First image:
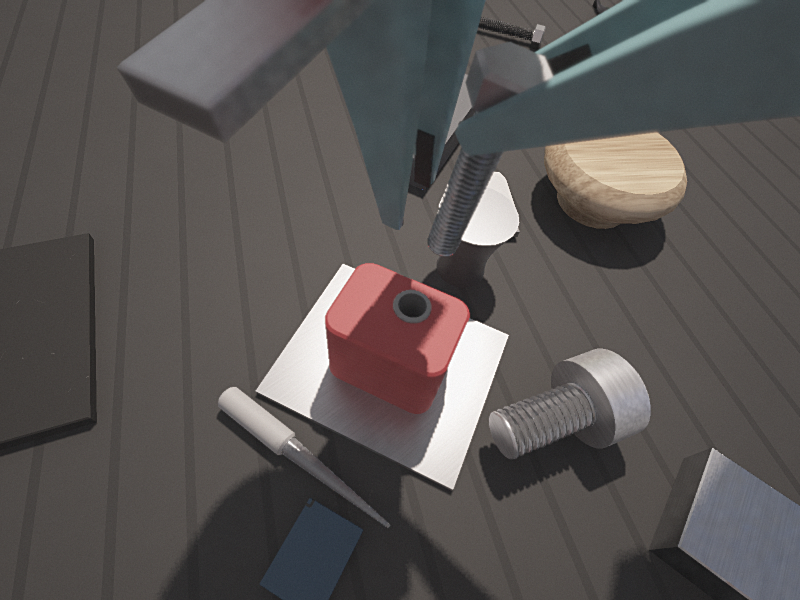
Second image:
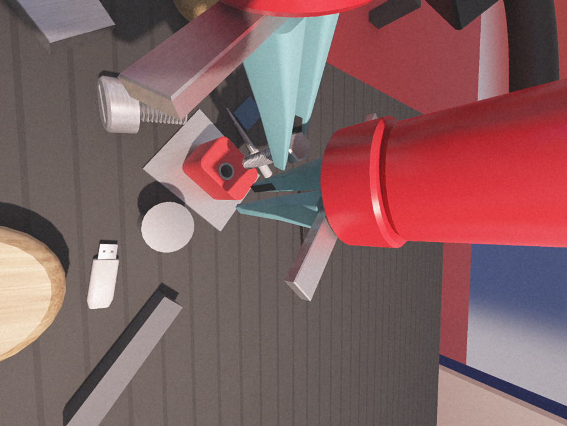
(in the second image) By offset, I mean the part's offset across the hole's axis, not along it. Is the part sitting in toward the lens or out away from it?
in

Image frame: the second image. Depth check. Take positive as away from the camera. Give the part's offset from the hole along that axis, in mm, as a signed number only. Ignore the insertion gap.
-3

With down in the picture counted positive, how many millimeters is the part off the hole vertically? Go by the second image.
-4 mm

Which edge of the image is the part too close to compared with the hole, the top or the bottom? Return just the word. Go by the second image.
top

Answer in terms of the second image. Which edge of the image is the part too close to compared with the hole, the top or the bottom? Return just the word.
top

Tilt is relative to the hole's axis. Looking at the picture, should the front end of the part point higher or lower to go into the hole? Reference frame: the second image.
higher

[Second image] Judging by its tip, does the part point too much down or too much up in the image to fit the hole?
down

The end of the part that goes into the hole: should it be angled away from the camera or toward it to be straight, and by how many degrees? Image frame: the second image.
Toward the camera, 3°

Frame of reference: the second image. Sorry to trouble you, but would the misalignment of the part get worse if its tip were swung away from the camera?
Yes
